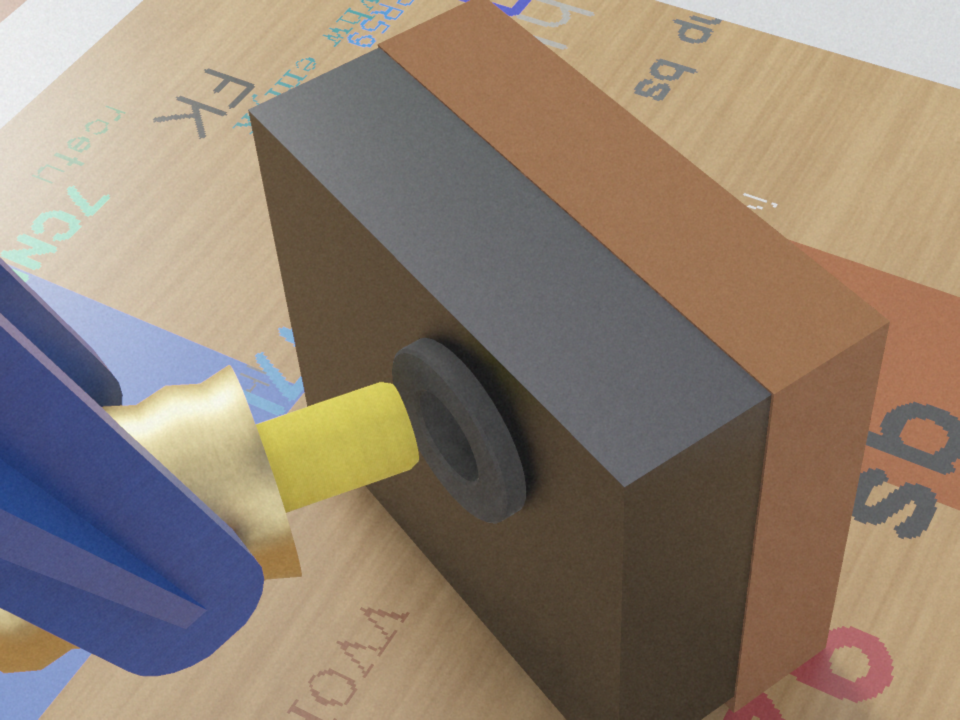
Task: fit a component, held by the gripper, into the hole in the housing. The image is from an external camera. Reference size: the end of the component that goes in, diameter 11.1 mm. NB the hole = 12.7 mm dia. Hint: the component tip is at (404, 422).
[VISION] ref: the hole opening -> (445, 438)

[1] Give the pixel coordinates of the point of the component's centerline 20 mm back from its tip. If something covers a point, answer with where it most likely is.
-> (246, 477)
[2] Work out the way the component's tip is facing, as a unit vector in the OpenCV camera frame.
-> [0.93, -0.31, 0.20]
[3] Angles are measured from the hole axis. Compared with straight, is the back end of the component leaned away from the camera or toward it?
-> Away from the camera
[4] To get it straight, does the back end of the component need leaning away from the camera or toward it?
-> Toward the camera
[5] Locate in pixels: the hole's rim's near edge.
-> (460, 430)
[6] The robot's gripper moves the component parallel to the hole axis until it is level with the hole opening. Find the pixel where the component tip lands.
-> (432, 406)
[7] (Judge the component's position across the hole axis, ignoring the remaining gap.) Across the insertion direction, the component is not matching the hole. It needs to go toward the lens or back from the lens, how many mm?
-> Back from the lens, 1 mm.
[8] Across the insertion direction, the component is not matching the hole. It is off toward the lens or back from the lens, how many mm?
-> Toward the lens, 1 mm.
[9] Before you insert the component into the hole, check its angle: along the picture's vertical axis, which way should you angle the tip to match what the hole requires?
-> Up
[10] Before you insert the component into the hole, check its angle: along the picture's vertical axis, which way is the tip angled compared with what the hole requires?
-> Down
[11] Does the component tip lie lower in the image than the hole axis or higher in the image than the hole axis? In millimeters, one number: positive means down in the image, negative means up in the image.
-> -4
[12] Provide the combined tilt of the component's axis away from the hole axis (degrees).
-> 14°
